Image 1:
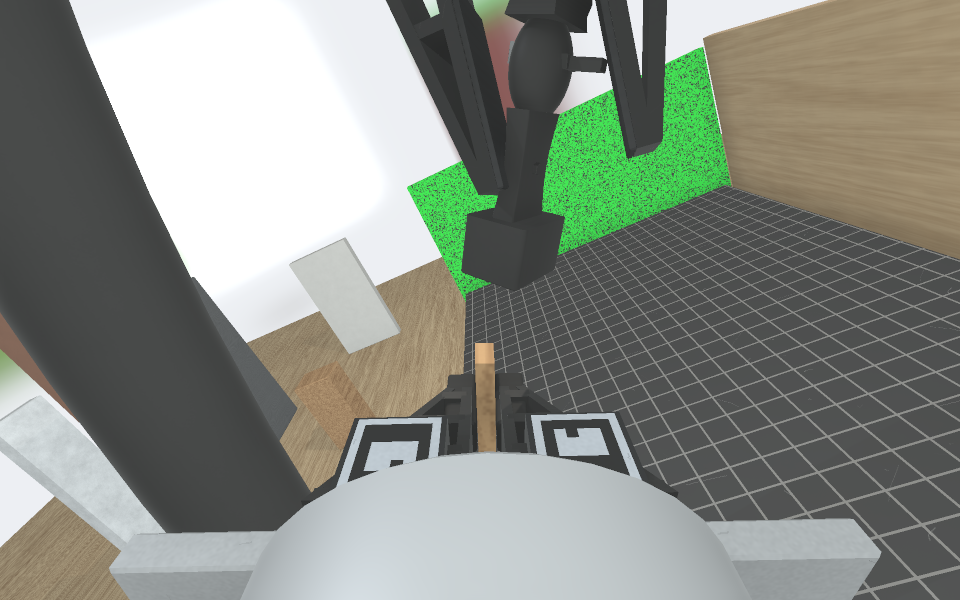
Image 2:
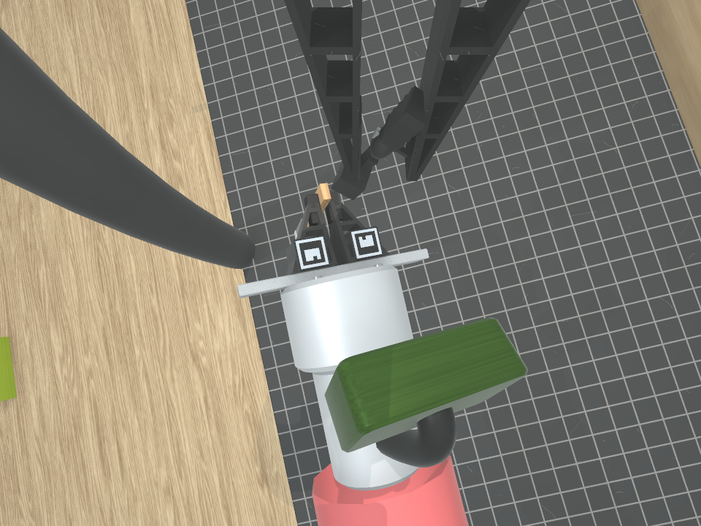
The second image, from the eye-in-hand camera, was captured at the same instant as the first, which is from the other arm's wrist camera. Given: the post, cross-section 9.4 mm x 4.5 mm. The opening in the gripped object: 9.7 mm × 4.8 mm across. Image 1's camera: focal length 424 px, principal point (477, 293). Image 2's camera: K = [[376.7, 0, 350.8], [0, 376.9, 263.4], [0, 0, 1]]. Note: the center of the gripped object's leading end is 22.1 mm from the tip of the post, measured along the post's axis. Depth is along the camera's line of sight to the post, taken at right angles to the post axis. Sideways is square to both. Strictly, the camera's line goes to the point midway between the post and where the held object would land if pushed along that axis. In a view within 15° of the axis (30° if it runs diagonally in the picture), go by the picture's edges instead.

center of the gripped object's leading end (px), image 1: (509, 271)
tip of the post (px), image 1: (484, 352)
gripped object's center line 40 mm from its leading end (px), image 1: (543, 54)
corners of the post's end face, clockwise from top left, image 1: (475, 343), (493, 342), (494, 363), (475, 363)
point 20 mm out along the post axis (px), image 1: (482, 274)
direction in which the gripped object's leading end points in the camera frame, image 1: [-0.11, 0.91, 0.40]
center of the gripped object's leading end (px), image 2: (347, 180)
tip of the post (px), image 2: (325, 191)
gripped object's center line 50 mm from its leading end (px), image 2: (400, 125)
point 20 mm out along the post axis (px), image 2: (333, 175)
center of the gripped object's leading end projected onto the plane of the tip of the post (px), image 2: (336, 197)
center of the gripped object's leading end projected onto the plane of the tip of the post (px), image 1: (509, 361)
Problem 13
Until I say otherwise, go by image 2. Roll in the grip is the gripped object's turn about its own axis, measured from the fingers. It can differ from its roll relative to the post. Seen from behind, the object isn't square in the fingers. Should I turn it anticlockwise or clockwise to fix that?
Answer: anticlockwise
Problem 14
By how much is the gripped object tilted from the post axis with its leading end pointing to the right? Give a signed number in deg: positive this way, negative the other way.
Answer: -7
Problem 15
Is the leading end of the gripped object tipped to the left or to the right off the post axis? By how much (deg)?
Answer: left, 7°
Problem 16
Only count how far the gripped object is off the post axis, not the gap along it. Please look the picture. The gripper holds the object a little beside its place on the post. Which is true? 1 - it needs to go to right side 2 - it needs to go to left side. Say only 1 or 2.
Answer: 2
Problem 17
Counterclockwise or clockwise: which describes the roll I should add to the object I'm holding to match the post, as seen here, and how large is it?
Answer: Counterclockwise, 34°.
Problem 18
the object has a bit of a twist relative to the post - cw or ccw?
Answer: cw
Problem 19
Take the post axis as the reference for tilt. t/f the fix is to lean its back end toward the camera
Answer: true
